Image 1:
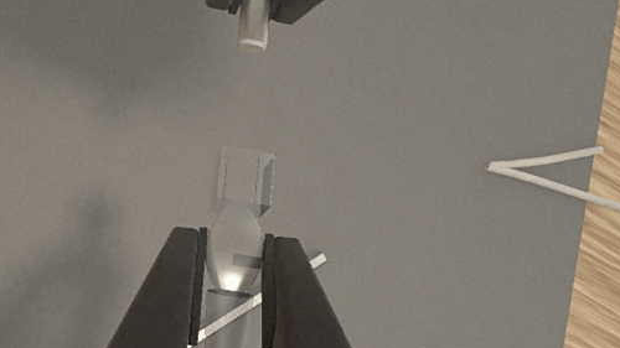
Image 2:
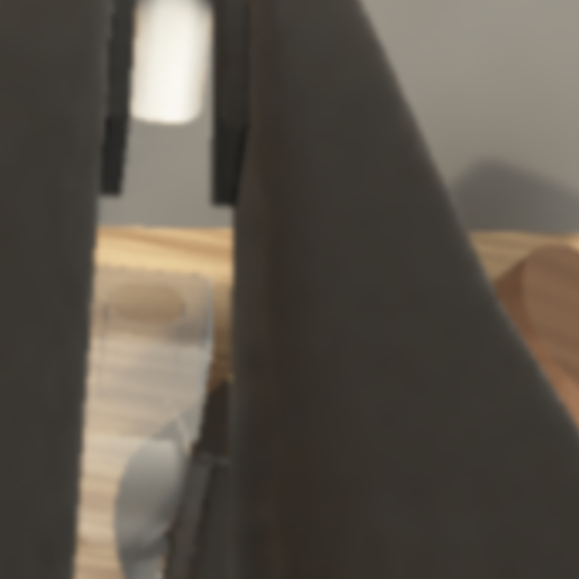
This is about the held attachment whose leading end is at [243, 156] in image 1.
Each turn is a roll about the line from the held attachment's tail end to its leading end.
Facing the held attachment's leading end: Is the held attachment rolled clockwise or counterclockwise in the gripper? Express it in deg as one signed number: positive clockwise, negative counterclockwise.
-10

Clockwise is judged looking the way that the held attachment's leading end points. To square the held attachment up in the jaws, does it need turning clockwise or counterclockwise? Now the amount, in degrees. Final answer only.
Counterclockwise, 10 degrees

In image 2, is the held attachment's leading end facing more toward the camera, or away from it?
Toward
